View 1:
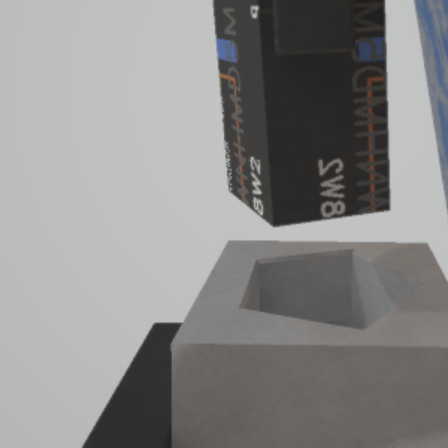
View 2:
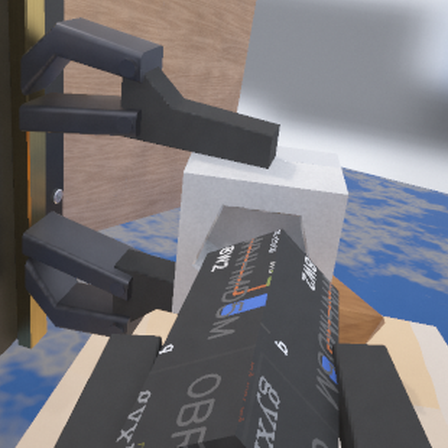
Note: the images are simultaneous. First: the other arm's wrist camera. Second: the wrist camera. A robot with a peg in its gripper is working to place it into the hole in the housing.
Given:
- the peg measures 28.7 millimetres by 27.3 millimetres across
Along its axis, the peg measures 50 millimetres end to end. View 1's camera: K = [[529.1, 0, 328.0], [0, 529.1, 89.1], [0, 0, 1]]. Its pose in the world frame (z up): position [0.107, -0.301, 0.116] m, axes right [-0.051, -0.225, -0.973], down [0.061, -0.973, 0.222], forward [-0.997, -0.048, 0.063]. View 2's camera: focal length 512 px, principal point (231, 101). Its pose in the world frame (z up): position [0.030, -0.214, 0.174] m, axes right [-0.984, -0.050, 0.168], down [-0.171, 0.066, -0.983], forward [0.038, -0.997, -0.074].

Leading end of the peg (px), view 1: (316, 189)
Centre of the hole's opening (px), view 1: (327, 281)
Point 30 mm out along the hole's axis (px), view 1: (329, 100)
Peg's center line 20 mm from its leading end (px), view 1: (310, 72)
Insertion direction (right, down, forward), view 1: [-0.01, 1.00, 0.06]
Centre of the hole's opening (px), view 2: (255, 257)
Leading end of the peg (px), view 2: (267, 290)
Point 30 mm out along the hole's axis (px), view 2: (247, 350)
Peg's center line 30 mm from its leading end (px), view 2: (241, 399)
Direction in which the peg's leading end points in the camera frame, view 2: [0.20, -0.23, 0.95]
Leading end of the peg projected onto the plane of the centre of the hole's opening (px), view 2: (268, 251)
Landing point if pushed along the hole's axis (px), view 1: (315, 274)
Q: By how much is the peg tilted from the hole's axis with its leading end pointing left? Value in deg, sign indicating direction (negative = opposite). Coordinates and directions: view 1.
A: -3
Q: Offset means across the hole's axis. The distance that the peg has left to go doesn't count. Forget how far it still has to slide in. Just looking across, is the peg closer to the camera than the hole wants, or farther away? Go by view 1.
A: farther away
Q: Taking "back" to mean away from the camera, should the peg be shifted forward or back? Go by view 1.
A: forward
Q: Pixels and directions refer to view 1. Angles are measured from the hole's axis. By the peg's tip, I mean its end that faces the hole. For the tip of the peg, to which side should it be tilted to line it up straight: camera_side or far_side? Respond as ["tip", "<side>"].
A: ["tip", "camera_side"]
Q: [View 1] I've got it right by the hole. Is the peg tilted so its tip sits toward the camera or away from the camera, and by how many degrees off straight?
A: Tip away from the camera, 7°
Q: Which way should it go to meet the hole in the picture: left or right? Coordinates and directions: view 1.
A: Right
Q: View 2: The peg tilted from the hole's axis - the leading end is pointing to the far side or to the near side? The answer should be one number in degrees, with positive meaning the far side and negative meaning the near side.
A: 4
